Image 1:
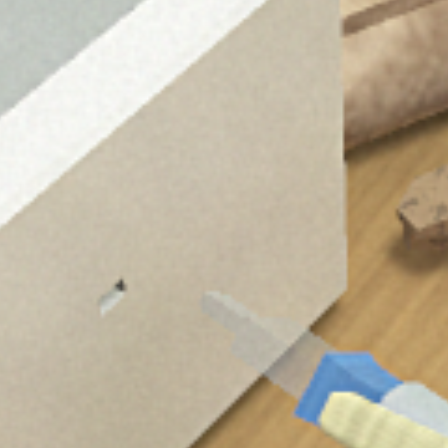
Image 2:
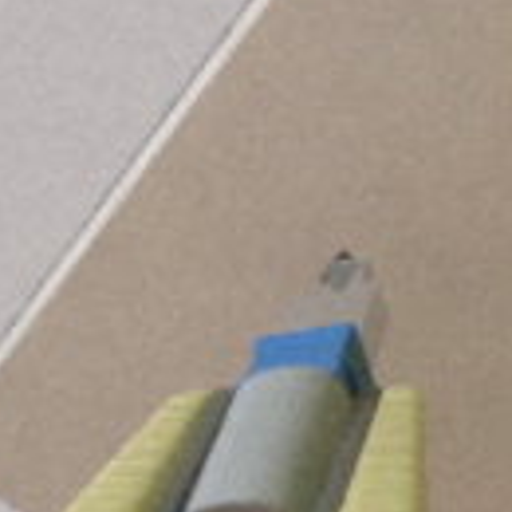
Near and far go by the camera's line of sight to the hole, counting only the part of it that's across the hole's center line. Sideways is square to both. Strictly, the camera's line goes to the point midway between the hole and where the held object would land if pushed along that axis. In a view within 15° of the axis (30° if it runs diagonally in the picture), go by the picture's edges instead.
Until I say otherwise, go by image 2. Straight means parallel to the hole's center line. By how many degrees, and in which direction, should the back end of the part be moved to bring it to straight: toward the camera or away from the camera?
6°, toward the camera
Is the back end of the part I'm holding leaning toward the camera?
No.
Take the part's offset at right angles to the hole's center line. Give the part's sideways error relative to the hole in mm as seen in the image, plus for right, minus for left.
+1.1 mm
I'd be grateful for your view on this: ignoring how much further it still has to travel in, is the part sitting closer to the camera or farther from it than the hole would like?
closer
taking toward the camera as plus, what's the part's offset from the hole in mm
+7.0 mm
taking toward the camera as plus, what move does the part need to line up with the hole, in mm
-7.0 mm
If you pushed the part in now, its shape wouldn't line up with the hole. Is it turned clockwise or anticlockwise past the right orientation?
It's turned clockwise past it.
